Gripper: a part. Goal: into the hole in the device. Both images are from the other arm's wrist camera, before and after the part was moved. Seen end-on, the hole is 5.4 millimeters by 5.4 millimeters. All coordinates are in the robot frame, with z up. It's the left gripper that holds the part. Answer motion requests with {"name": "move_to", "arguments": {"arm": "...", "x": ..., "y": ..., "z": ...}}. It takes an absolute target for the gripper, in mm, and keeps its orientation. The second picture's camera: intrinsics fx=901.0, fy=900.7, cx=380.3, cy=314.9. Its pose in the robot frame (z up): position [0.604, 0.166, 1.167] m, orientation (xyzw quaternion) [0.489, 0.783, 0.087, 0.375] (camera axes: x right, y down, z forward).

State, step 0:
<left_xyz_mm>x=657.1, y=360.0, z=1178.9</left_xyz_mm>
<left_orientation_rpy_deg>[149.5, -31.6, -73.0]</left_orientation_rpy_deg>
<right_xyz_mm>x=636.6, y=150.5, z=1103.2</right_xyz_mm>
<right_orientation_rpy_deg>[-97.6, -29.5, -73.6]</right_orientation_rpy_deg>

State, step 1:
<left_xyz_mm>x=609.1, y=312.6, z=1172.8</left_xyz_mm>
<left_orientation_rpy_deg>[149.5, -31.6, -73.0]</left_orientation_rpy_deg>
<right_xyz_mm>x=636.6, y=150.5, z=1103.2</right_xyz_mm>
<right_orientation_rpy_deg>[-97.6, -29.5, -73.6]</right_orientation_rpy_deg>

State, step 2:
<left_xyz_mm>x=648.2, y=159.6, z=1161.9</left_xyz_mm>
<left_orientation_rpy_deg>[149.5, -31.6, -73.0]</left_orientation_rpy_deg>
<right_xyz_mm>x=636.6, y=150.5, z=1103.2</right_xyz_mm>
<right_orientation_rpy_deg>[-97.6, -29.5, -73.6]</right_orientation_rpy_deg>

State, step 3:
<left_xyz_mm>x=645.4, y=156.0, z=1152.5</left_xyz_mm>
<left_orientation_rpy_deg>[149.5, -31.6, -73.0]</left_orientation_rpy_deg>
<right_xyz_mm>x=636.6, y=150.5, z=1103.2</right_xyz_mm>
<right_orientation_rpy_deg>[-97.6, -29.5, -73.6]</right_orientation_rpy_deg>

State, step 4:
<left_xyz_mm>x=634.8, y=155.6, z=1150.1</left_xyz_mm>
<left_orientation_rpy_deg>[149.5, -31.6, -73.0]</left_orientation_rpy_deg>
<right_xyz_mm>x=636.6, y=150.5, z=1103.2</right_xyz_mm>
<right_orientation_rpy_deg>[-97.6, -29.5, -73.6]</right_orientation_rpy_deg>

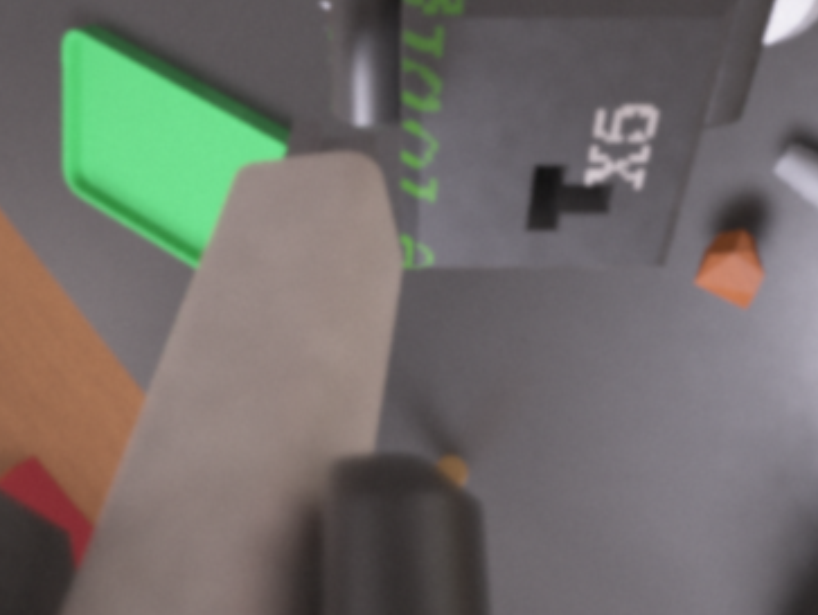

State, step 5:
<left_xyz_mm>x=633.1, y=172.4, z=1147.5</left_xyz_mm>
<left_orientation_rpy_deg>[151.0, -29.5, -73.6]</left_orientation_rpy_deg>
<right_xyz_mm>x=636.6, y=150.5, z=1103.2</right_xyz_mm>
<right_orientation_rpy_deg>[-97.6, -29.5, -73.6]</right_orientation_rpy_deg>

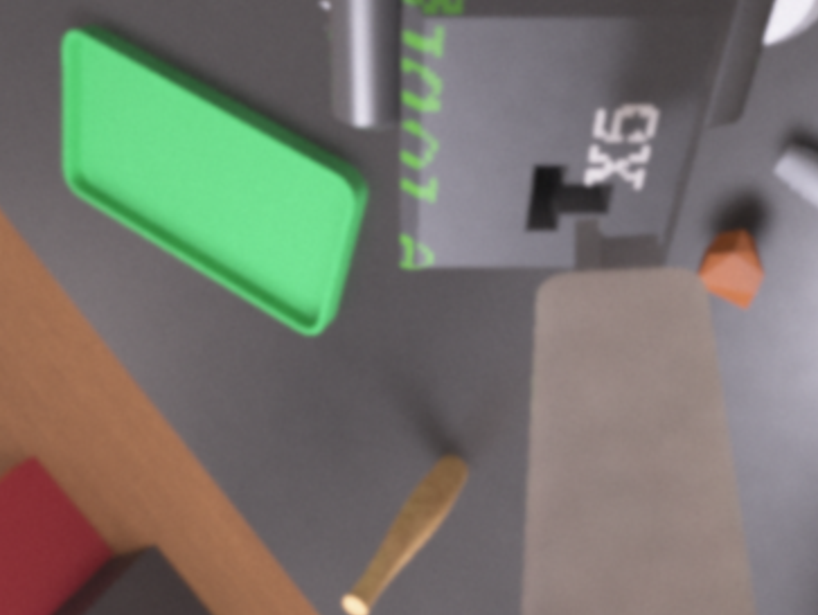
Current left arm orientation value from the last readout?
[151.0, -29.5, -73.6]

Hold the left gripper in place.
{"name": "move_to", "arguments": {"arm": "left", "x": 633.1, "y": 172.4, "z": 1147.5}}
